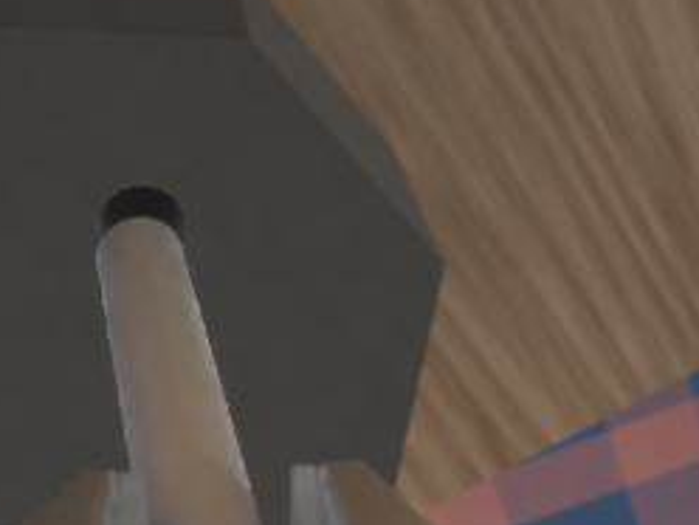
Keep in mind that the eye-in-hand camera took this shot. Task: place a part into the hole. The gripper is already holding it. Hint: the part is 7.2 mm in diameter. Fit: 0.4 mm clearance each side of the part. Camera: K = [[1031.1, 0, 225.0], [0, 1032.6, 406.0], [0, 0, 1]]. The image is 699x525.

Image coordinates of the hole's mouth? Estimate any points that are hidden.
(141, 225)

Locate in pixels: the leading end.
(138, 250)

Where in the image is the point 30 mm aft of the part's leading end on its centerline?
(194, 499)

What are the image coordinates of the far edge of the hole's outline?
(141, 263)

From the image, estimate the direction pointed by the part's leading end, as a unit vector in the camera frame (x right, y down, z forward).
[-0.18, -0.64, 0.75]

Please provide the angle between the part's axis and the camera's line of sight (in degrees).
32°

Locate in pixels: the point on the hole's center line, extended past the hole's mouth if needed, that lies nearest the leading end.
(141, 284)

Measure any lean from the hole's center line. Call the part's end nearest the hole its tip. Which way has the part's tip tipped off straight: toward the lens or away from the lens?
Toward the lens, by 2°.

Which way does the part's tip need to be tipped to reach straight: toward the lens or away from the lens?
Away from the lens, by 2°.

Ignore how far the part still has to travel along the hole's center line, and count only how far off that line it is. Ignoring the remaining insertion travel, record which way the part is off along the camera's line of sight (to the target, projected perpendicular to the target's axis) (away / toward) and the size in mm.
Toward, 3.4 mm

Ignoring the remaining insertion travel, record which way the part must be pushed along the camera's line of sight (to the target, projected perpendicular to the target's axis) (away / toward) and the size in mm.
Away, 3.4 mm

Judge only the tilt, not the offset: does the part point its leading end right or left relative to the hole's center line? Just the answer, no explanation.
left

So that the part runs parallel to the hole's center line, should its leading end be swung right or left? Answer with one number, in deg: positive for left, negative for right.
-7
